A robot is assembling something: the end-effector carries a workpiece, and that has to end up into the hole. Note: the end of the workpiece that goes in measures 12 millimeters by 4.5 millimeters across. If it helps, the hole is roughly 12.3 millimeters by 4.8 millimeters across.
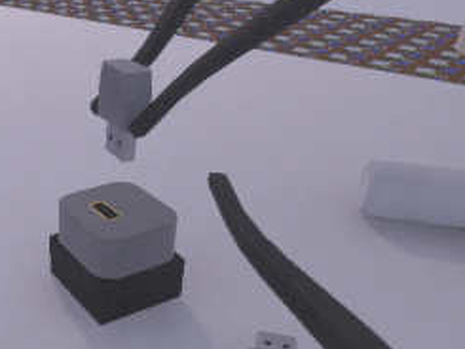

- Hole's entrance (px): (105, 210)
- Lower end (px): (119, 155)
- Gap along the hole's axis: 24.6 mm
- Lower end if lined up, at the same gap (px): (107, 148)
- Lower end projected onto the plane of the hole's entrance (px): (116, 218)
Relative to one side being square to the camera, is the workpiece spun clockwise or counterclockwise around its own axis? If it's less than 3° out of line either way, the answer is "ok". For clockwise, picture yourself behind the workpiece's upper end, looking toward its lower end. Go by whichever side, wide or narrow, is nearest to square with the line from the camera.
Counterclockwise
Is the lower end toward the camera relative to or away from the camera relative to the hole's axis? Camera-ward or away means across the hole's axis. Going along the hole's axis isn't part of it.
Toward
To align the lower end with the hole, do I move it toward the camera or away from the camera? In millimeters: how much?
Away, 5.4 mm
